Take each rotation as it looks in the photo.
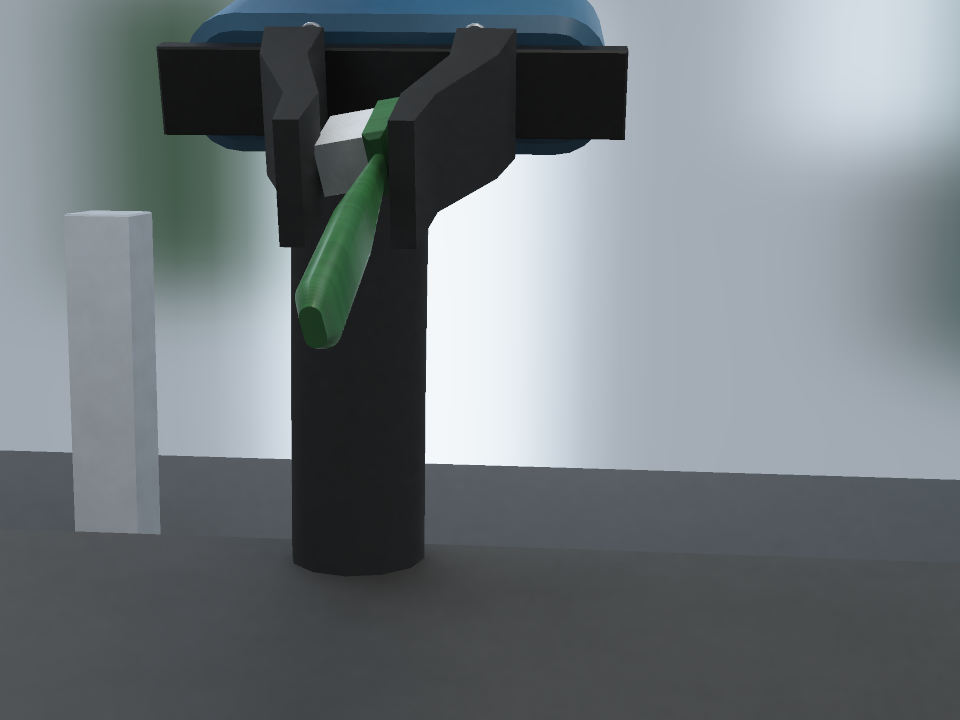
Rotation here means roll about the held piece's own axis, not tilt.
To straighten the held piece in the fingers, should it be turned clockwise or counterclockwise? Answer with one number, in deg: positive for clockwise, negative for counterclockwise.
11
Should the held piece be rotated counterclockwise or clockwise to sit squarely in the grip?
Clockwise
